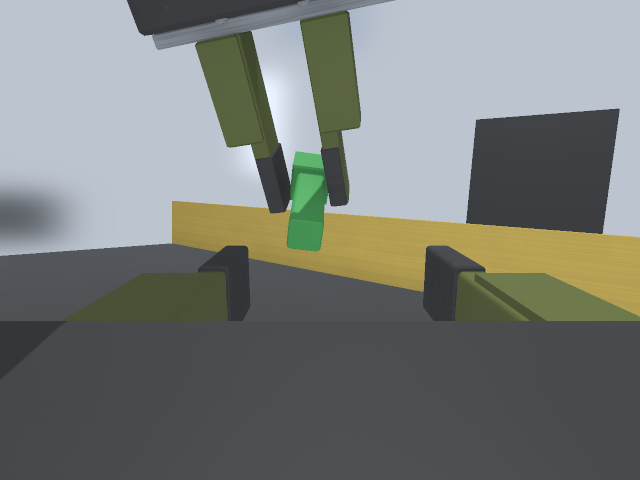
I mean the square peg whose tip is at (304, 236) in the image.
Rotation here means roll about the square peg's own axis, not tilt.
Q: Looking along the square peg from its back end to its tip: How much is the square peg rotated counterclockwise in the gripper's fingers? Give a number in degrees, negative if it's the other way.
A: 18

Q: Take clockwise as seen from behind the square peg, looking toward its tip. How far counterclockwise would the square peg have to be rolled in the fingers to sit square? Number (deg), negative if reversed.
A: -18

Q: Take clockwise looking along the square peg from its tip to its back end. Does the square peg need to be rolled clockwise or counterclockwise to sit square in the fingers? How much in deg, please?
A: Counterclockwise, 18°

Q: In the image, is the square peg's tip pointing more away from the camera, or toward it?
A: Toward

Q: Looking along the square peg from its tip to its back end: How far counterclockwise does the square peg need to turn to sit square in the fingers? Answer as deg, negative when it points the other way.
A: 18
